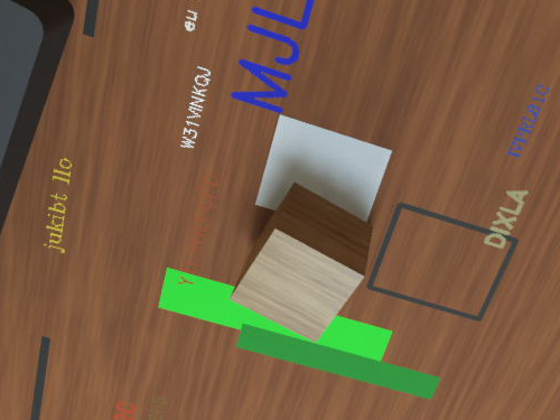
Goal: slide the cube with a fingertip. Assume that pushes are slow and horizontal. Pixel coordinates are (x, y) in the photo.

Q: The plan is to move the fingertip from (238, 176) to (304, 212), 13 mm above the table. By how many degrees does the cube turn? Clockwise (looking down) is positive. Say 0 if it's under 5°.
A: 29
